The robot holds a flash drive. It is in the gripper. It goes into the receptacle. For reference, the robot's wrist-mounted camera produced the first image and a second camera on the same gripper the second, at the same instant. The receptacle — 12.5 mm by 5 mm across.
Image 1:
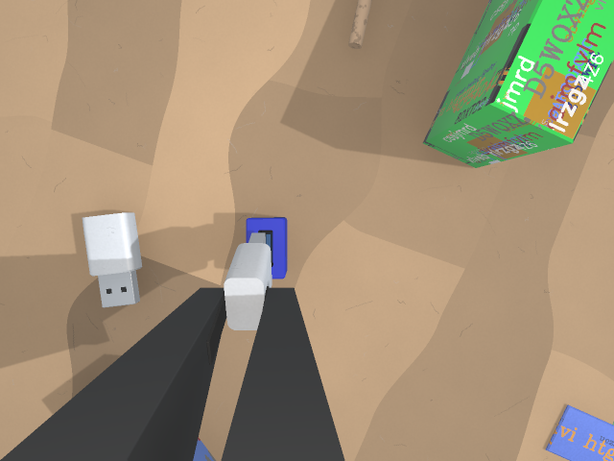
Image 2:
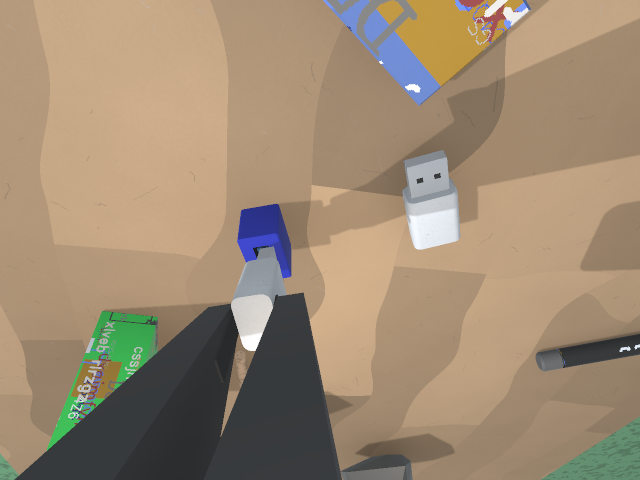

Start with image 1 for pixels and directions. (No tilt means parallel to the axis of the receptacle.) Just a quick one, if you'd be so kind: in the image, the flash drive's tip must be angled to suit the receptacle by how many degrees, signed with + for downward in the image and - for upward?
+20.3°
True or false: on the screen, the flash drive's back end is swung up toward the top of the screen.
False
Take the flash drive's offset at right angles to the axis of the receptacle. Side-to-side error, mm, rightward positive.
-2 mm
